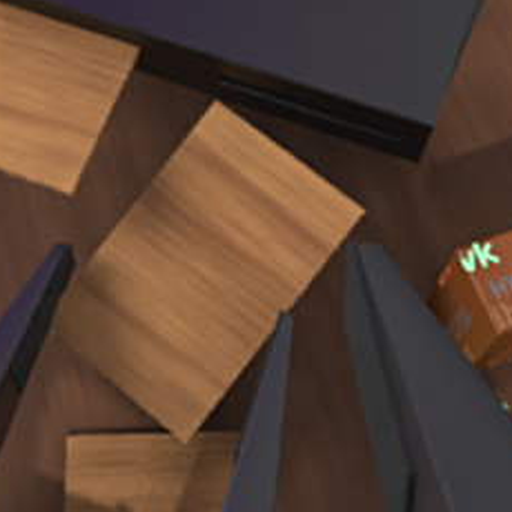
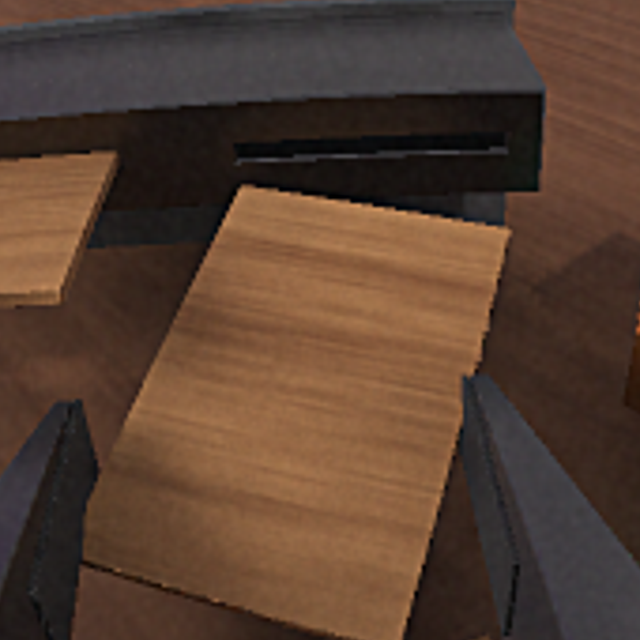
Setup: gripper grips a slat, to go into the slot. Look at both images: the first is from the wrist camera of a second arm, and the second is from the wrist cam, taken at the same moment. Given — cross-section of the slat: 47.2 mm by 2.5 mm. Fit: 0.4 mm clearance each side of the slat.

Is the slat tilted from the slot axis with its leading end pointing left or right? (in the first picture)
Right

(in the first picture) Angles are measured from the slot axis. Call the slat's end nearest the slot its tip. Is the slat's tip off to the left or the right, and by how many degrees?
The right, 17°

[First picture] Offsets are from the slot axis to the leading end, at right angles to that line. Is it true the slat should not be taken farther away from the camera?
Yes

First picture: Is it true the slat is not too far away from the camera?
No

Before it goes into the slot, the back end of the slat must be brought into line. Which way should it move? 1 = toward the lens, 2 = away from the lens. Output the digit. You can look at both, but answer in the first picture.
1

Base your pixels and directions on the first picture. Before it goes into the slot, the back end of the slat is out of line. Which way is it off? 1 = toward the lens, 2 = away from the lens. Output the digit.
2
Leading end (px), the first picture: (289, 154)
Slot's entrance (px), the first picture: (308, 107)
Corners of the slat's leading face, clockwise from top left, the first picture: (216, 99), (364, 210), (364, 211), (217, 102)
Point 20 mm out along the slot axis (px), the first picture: (282, 174)
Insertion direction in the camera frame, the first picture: [0.35, -0.84, 0.42]
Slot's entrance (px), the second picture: (372, 146)
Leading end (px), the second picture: (371, 210)
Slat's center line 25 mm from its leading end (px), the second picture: (328, 325)
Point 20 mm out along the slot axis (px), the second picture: (378, 200)
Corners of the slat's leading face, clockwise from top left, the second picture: (241, 184), (509, 228), (509, 238), (244, 194)
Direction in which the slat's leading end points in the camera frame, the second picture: [0.29, -0.77, 0.57]
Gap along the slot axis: 11 mm
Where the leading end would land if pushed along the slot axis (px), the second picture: (369, 180)
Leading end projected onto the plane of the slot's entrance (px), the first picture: (303, 119)
